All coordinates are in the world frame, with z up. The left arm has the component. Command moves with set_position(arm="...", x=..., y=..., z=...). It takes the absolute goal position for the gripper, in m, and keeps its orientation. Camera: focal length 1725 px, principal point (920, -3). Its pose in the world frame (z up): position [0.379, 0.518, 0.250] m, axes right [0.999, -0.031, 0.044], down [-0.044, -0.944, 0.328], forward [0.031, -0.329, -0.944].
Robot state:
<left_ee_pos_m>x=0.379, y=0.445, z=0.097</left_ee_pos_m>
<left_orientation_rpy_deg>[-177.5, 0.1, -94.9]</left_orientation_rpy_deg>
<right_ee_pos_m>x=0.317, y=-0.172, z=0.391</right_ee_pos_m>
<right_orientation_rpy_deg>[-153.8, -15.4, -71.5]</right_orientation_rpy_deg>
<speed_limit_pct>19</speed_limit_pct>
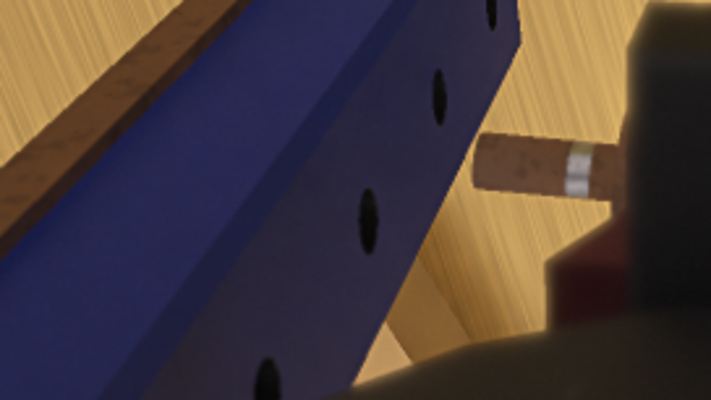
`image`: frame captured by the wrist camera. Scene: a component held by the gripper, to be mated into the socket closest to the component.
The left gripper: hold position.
set_position(arm="left", x=0.379, y=0.445, z=0.097)
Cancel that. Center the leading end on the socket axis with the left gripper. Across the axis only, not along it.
set_position(arm="left", x=0.379, y=0.440, z=0.098)
